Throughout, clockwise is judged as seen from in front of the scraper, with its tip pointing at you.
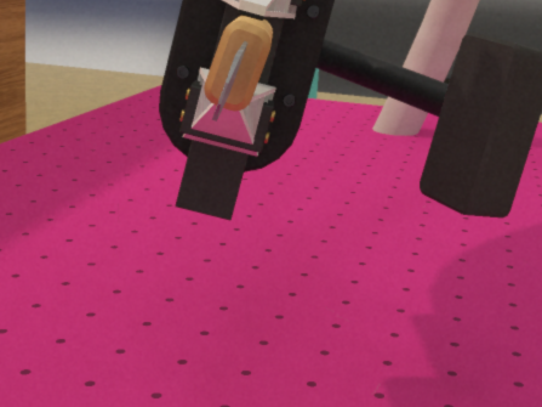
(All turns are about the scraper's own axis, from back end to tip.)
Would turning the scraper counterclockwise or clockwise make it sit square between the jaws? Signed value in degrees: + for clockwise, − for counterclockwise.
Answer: -5
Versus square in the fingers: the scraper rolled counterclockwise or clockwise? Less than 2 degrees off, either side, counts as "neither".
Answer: clockwise
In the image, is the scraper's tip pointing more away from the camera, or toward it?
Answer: toward
